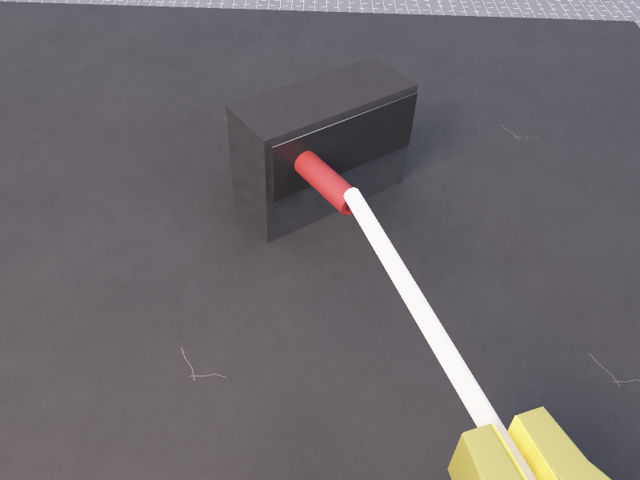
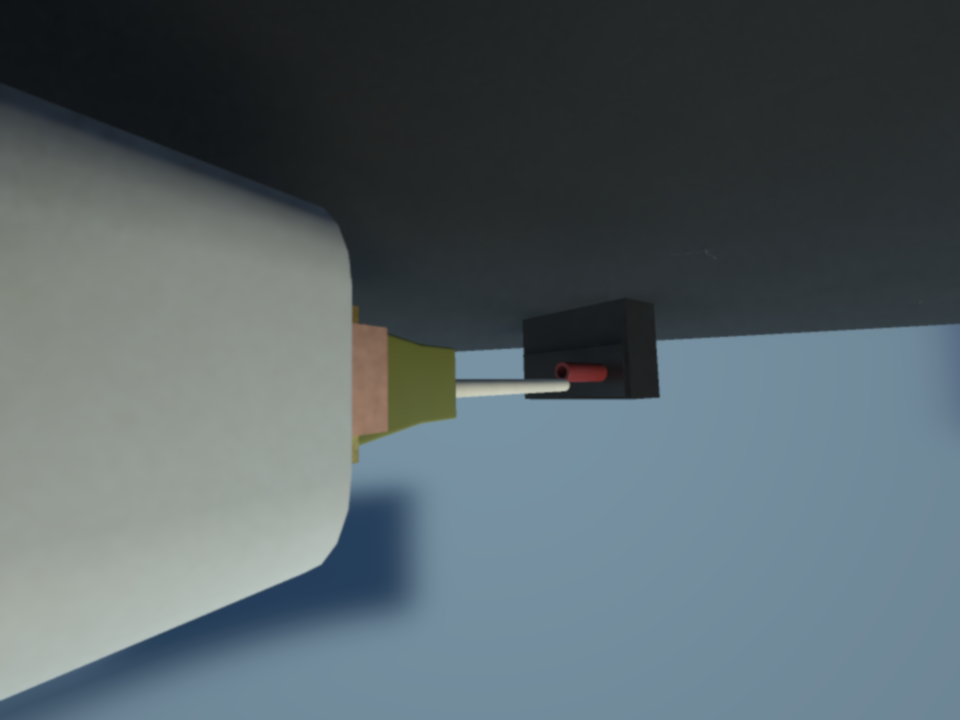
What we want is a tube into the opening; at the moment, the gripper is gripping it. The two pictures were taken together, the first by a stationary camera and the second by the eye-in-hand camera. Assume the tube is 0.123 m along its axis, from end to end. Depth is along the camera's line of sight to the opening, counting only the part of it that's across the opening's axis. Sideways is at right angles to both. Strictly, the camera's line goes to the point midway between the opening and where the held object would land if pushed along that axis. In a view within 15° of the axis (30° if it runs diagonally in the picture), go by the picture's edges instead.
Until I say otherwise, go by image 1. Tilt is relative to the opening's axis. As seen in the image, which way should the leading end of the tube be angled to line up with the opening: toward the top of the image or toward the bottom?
bottom

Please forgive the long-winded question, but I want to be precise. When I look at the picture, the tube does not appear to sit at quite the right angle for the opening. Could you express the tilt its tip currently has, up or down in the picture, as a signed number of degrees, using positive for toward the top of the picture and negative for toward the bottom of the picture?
+12°

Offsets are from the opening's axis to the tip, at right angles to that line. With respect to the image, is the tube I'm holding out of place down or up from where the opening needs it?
up

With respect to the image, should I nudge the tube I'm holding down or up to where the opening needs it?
down

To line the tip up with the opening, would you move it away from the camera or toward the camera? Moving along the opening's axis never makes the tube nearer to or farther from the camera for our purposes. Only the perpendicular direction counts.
Away

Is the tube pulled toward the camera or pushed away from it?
pulled

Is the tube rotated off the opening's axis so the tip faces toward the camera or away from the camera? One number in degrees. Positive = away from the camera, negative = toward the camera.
+10
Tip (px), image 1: (351, 194)
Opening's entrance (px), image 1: (352, 204)
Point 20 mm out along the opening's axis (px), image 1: (384, 233)
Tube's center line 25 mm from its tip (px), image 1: (376, 236)
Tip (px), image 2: (563, 384)
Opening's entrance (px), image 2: (561, 371)
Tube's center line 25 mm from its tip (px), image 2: (542, 385)
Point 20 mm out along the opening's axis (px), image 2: (536, 371)
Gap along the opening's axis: 1.0 mm
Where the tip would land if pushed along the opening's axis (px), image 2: (565, 384)
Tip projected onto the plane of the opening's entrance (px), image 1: (349, 192)

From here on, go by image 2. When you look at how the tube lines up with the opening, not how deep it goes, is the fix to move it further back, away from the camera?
Yes

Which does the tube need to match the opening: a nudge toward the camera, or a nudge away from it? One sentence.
It needs a nudge away from the camera.
